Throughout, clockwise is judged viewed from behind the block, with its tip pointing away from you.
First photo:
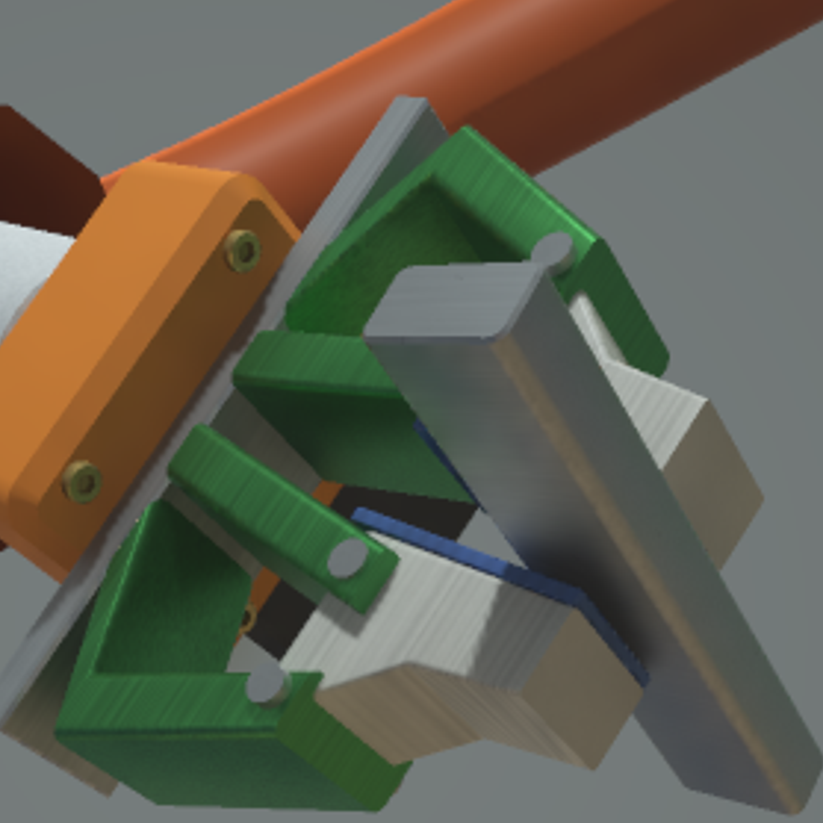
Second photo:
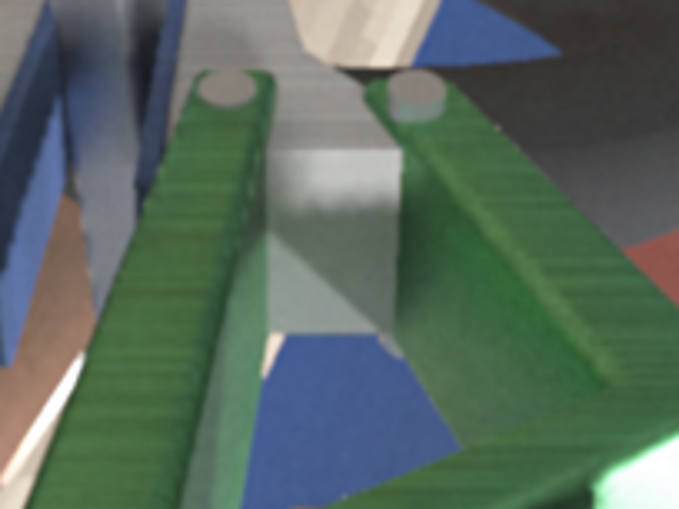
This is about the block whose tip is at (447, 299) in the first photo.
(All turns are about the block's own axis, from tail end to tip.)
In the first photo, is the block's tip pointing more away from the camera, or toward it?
toward

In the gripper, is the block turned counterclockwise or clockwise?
clockwise
